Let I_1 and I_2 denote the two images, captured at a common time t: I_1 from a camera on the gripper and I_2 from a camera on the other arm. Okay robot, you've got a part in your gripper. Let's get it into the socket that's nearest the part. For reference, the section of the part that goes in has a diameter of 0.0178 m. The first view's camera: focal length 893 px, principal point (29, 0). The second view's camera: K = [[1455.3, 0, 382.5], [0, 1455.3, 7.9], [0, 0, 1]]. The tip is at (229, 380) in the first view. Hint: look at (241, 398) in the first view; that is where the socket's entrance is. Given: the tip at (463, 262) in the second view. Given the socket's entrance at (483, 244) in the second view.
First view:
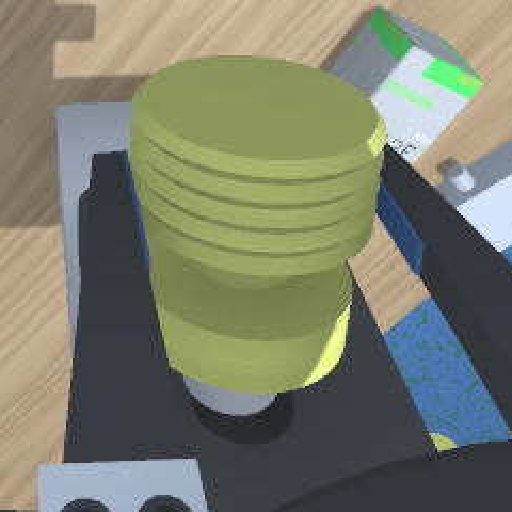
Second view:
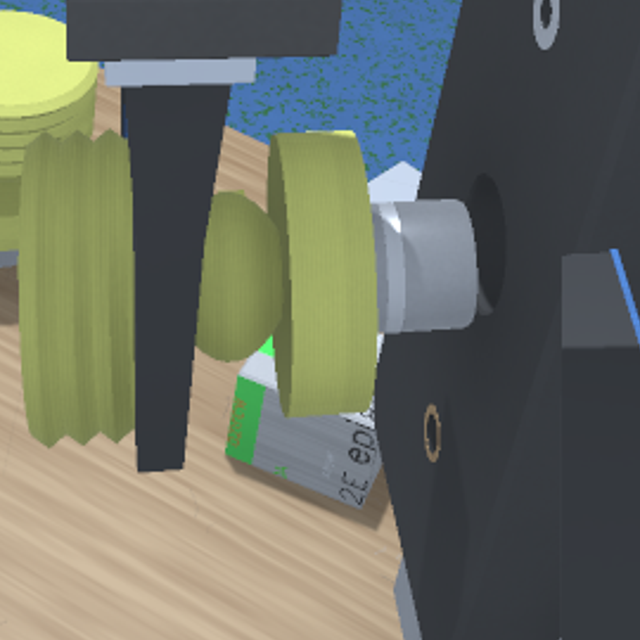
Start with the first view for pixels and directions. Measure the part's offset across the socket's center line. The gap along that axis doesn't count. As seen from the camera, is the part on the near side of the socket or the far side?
far

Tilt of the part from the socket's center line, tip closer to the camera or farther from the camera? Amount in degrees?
6° closer

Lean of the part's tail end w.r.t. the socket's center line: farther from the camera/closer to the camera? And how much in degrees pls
6° farther

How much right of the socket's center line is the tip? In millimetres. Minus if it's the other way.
-2.5

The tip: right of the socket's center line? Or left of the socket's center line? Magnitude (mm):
2.5 mm left
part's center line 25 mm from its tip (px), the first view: (240, 270)
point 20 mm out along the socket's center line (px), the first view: (249, 320)
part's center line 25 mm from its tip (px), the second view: (285, 273)
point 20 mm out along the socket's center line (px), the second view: (345, 243)
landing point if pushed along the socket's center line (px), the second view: (484, 262)
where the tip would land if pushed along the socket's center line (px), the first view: (228, 391)

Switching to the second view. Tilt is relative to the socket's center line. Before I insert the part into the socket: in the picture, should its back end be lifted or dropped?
Lifted

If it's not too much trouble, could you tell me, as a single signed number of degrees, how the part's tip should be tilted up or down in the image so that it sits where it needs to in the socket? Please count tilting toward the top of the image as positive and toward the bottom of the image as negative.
-3°
